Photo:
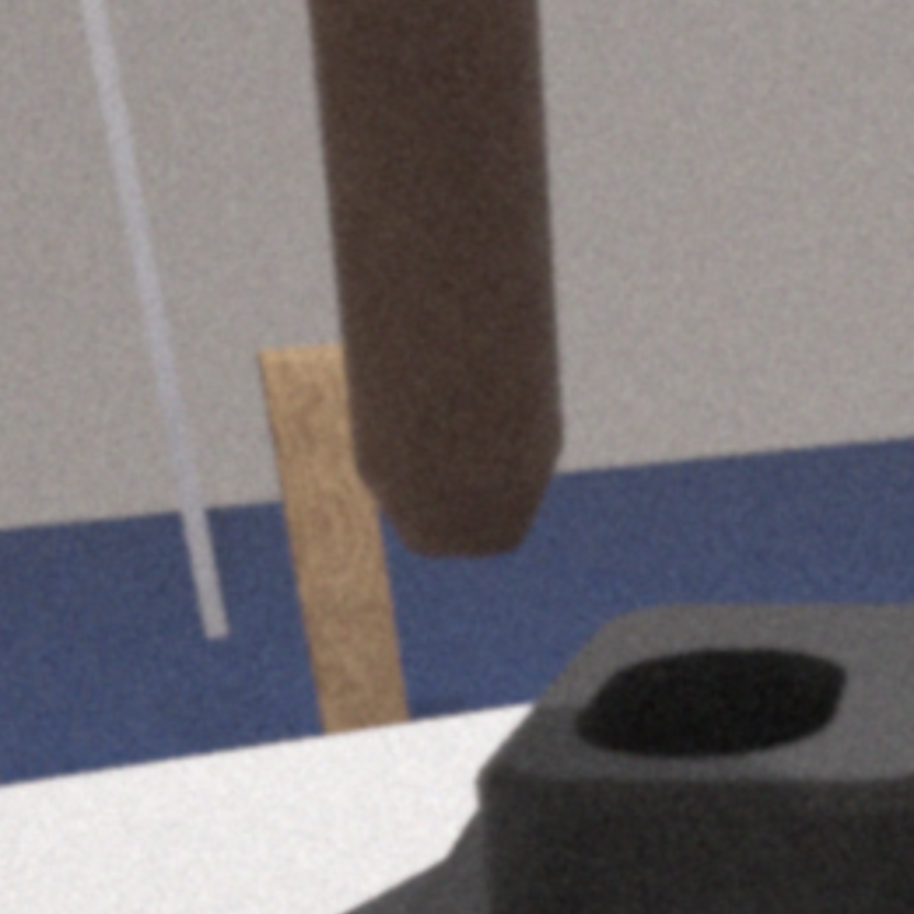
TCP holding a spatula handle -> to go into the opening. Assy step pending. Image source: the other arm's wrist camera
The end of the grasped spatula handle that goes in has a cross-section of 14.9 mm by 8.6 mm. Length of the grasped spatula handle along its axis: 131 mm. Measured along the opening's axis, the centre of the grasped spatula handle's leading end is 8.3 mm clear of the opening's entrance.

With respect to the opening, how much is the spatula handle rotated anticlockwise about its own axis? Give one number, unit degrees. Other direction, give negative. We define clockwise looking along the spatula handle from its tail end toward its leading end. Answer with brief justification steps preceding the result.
Across its leading end, its midline runs from (416,538) to (525,538)
Matched to the opening, that would run from (418,536) to (524,540)
So it's rolled about 8° anticlockwise
Answer: 8
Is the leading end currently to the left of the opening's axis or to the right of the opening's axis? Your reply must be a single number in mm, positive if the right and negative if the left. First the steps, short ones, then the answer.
Leading end at (471,538), opening at (716,697)
Gap along the axis ≈ 8.3 mm
Pushed straight in, it lands at (490,702)
Its miss has a component of 226.1 px to the left
Scale that way ≈ 20.35 px/mm
Offset = 226.1 / 20.35 = 11.1 mm
Answer: -11.1
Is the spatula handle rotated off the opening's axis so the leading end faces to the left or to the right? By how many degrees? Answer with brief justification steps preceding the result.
Leading end at (471,538)
20 mm back along its center line: (436,91)
If it were straight, that would be at (419,91)
The difference has a component of 16.8 px to the right
At about 23.64 px/mm, that's 16.8 / 23.64 = 0.7 mm
Its tail end leans asin(0.7 / 20) = 2° that way, so its leading end points to the left
Answer: 2° left
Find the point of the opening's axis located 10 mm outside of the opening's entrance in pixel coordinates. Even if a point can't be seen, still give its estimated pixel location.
(703,500)
